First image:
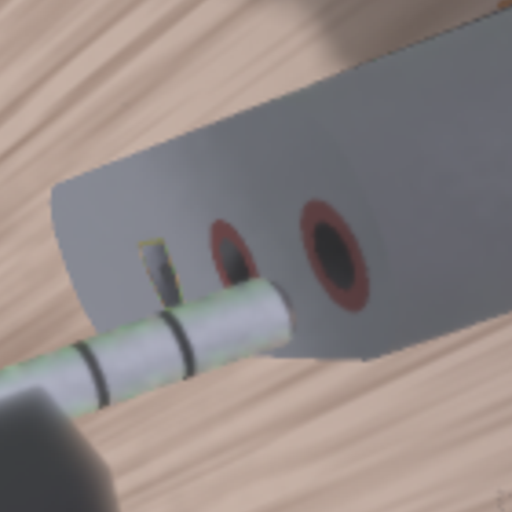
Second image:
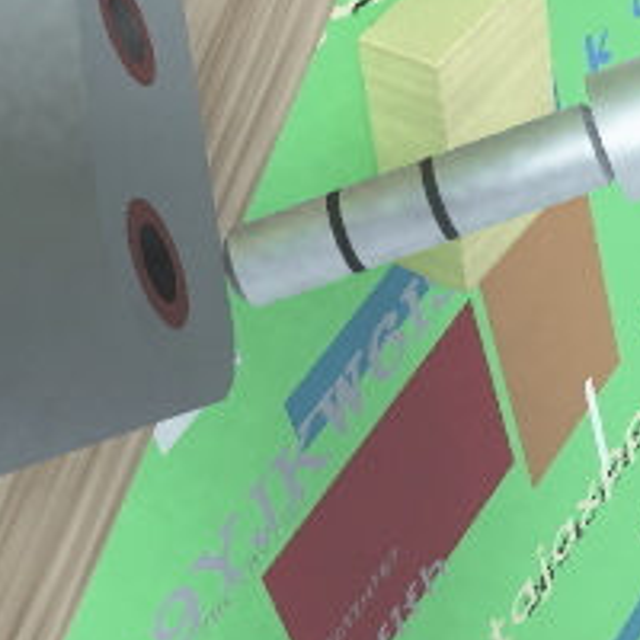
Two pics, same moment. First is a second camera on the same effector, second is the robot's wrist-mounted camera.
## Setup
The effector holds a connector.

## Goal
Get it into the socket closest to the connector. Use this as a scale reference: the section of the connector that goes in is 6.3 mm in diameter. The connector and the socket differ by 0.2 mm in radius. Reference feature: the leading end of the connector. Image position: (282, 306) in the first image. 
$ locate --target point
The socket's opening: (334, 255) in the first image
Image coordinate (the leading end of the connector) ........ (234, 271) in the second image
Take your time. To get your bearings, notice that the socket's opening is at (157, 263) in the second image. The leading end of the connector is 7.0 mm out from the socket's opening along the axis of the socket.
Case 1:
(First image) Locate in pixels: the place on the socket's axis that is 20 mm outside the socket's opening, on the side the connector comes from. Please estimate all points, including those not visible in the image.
(109, 336)
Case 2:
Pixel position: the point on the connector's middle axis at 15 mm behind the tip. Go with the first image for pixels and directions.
(110, 367)
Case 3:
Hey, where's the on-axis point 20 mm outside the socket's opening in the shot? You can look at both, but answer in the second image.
(392, 179)
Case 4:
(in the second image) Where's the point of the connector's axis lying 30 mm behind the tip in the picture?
(608, 139)
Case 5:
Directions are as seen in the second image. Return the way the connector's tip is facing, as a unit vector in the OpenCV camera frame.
[-0.92, 0.35, 0.19]
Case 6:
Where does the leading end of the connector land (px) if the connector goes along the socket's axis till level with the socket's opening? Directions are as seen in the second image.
(151, 300)
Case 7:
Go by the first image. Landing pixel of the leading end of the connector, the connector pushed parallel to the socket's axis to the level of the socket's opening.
(365, 277)
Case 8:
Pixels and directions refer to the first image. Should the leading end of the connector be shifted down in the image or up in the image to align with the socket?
Up
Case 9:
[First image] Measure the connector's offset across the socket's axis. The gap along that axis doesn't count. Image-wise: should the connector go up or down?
Up
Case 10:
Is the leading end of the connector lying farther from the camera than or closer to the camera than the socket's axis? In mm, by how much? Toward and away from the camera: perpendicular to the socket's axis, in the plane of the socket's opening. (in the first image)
Closer, 4.1 mm
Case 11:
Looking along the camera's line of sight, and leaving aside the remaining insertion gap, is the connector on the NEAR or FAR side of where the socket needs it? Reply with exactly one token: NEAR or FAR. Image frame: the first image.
NEAR
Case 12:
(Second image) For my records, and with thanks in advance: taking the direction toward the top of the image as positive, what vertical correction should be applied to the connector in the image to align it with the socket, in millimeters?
+2.5 mm
